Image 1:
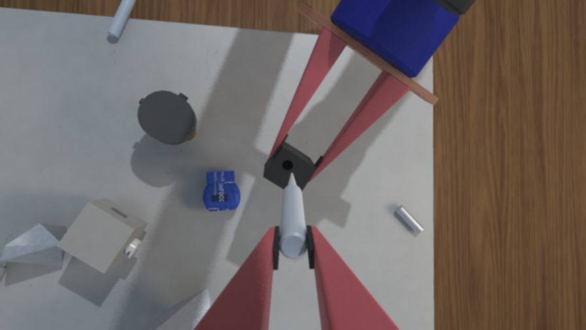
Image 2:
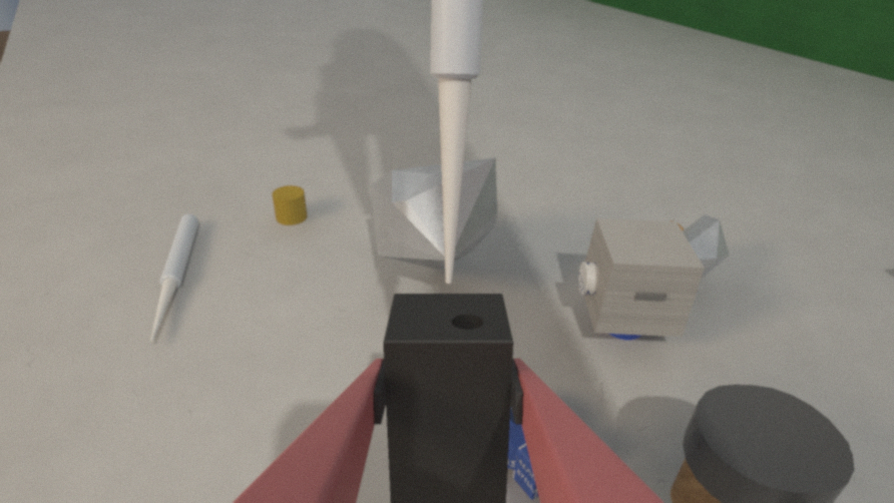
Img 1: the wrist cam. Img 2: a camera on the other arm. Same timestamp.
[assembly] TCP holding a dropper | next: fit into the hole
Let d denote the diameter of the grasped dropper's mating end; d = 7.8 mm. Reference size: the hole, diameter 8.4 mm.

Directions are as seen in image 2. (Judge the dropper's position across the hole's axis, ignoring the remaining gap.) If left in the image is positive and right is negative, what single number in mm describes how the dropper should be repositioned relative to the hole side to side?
-5 mm
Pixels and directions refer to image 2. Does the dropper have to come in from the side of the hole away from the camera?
Yes
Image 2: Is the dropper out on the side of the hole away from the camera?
Yes
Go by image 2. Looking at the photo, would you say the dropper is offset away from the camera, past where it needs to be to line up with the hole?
Yes
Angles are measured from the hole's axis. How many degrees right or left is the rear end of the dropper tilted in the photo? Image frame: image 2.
2° right.
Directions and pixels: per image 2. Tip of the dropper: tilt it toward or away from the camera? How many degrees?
Away, 3°
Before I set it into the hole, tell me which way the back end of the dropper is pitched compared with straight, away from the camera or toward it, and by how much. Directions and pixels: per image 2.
Away from the camera by 3°
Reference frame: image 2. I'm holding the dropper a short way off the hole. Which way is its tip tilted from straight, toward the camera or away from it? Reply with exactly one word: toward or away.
toward
